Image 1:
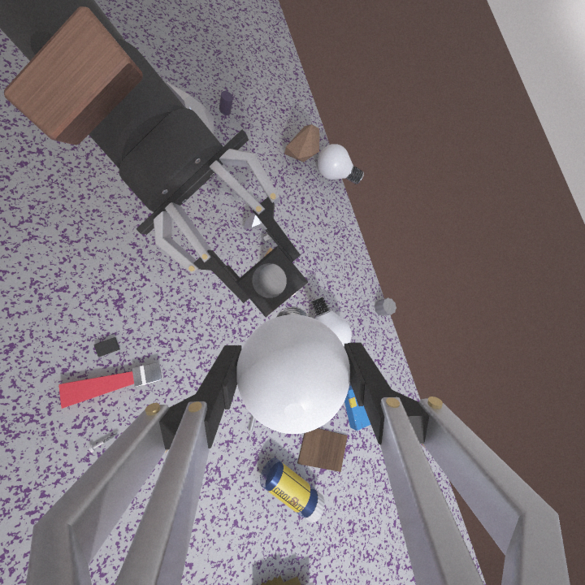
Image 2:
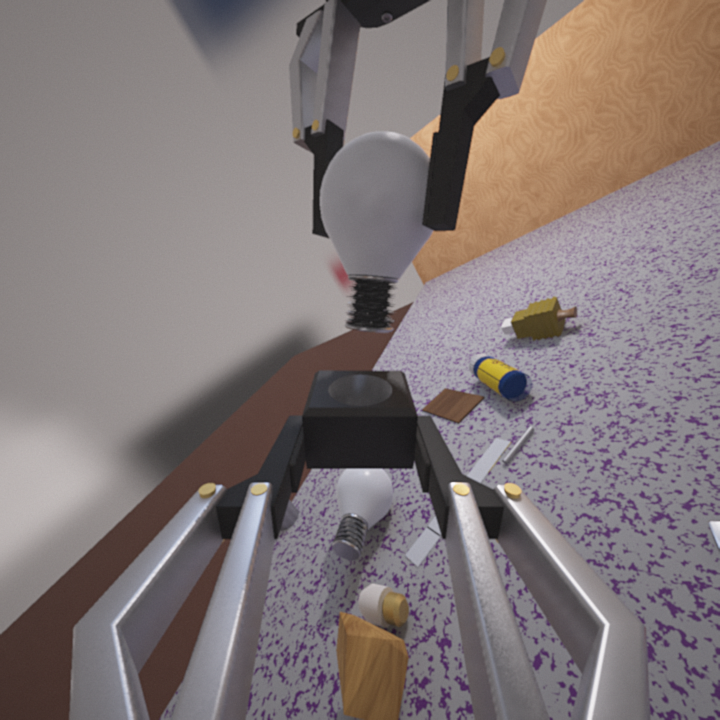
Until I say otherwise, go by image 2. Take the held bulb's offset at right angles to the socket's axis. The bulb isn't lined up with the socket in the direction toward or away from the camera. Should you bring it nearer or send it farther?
Nearer
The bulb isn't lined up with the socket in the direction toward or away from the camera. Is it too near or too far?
Too far
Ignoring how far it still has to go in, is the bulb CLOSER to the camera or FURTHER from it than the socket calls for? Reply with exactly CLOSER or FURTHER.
FURTHER
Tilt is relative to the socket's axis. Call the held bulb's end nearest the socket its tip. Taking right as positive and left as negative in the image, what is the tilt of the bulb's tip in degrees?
-5°
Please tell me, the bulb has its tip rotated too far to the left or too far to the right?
Too far to the left.
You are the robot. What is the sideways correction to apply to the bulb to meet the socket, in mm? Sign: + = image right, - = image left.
-4 mm
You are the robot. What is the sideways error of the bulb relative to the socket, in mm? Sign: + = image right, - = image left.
+4 mm
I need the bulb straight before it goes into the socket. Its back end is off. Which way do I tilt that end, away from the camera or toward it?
Toward the camera.
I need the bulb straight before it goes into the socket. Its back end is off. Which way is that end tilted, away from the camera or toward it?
Away from the camera.
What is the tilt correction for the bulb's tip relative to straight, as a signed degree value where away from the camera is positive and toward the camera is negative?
+12°
